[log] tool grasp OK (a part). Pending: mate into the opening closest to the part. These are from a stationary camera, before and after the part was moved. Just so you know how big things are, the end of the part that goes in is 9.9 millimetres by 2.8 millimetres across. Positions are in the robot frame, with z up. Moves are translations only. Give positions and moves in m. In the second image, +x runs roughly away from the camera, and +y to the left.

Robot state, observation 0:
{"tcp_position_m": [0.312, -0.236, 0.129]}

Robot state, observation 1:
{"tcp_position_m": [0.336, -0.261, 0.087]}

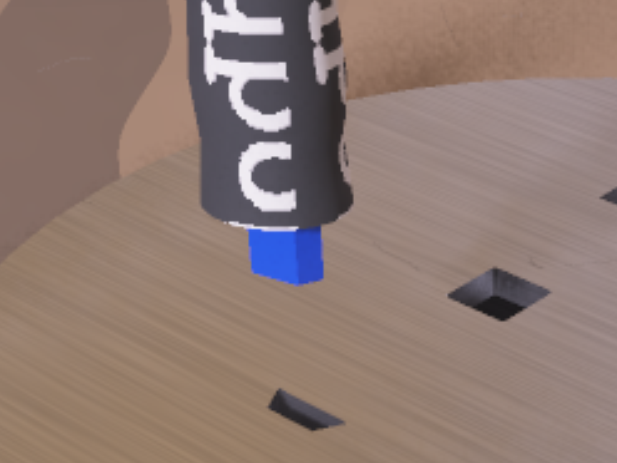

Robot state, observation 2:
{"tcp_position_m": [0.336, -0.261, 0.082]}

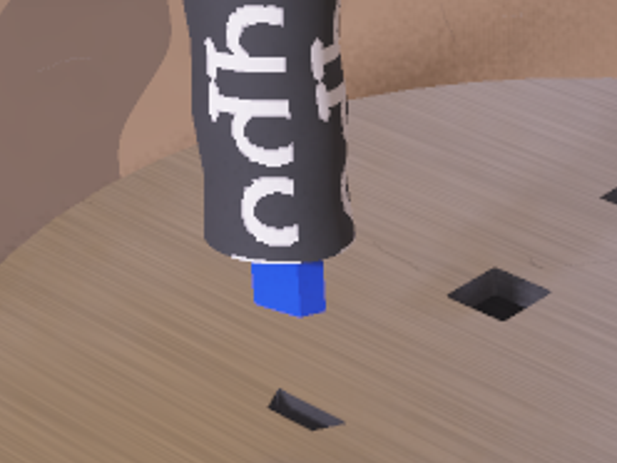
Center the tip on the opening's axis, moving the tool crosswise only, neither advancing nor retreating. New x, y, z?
[0.335, -0.262, 0.082]

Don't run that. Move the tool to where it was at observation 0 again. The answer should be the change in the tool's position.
[-0.024, 0.025, 0.047]

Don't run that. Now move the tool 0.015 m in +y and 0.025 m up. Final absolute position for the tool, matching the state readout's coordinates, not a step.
[0.336, -0.246, 0.107]
